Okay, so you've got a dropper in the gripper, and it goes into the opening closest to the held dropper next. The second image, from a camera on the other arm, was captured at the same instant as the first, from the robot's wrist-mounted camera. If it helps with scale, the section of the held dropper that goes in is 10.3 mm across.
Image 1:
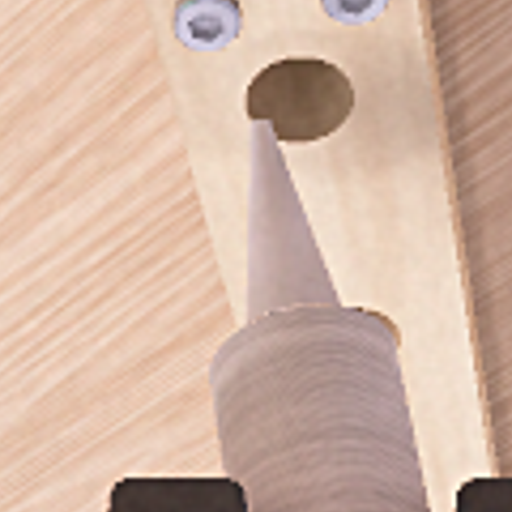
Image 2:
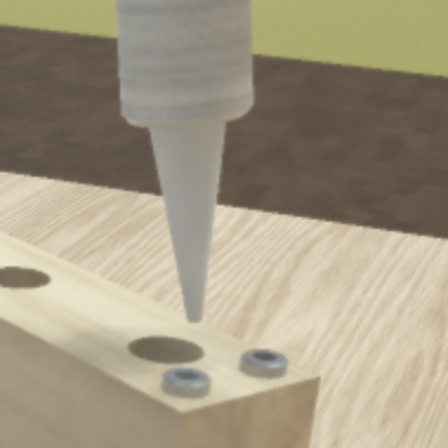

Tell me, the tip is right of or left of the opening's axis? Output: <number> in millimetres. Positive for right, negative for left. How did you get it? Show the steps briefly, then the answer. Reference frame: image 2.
Tip at (194, 321), opening at (166, 349)
Gap along the axis ≈ 3.9 mm
Pushed straight in, it lands at (191, 347)
Its miss has a component of 25.1 px right
Scale that way ≈ 7.21 px/mm
Offset = 25.1 / 7.21 = 3.5 mm
=> 3.5
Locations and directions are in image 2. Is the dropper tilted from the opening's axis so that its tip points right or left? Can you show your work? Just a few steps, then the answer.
Tip at (194, 321)
30 mm back along its center line: (186, 99)
If it were straight, that would be at (221, 100)
The difference has a component of 34.9 px left
At about 7.76 px/mm, that's 34.9 / 7.76 = 4.5 mm
Its tail end leans asin(4.5 / 30) = 9° that way, so its tip points right
=> Right
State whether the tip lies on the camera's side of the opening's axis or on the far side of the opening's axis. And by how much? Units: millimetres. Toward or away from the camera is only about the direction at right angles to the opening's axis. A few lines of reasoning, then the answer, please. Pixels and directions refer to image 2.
Image 2: tip at (194, 321), opening at (166, 349)
Image 1: tip at (260, 126), opening at (299, 100)
Let g be the gap along the axis, d the offset away from image 2's camera, and s the offset to the right in image 2
s ≈ 3.5 mm
In image 2 it looks 4.3 mm out along the axis: 0.94 g + 0.35 d = 4.3
In image 1 it looks -3.9 mm across the axis (right is positive): -0.6 d - 0.8 s = -3.9
Solving: g = 3.9 mm, d = 1.8 mm
=> 1.8 mm to the far side
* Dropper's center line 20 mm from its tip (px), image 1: (289, 288)
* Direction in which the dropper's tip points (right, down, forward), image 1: [-0.11, -0.86, 0.49]
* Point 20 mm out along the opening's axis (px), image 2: (182, 208)
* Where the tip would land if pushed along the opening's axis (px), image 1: (259, 99)
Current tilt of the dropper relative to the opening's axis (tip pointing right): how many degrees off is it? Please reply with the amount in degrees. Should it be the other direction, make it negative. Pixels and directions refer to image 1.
-6
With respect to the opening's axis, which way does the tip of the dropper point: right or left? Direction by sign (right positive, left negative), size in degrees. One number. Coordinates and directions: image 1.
-6
